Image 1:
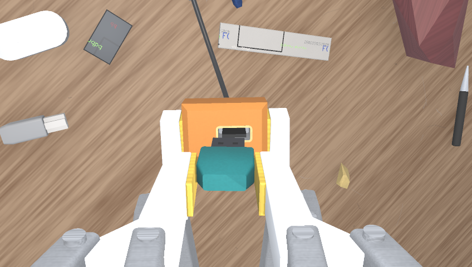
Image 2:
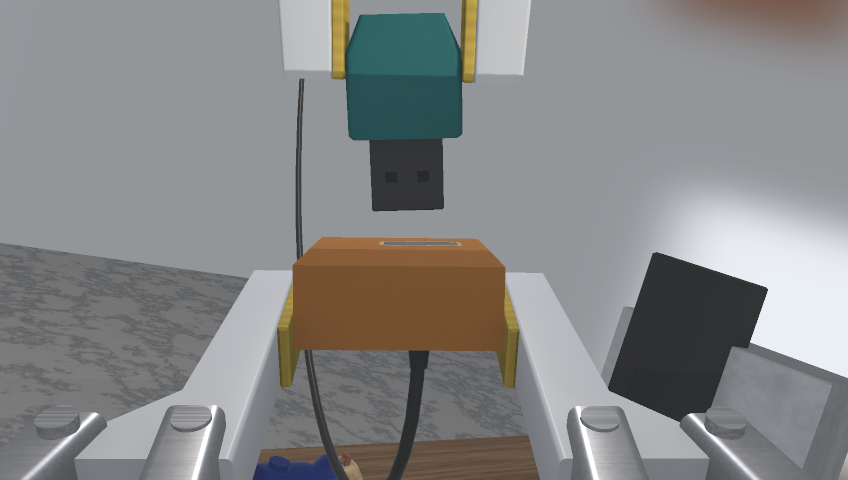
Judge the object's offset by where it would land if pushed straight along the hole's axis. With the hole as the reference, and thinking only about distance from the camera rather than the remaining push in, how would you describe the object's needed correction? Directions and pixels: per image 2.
Further from the camera
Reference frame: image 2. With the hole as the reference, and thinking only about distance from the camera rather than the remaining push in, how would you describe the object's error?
Closer to the camera than the target
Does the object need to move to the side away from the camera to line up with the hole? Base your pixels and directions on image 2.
Yes
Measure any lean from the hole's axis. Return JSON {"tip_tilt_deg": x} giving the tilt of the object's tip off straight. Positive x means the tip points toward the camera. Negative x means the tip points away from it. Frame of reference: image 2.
{"tip_tilt_deg": -8}
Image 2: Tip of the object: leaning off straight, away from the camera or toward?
Away
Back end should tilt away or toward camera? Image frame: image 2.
away
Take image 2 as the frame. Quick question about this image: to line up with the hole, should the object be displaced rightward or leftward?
It should be displaced rightward.
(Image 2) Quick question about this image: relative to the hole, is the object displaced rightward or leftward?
It's displaced leftward.
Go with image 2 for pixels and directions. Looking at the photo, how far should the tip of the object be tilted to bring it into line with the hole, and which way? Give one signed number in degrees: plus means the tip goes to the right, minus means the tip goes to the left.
-2°
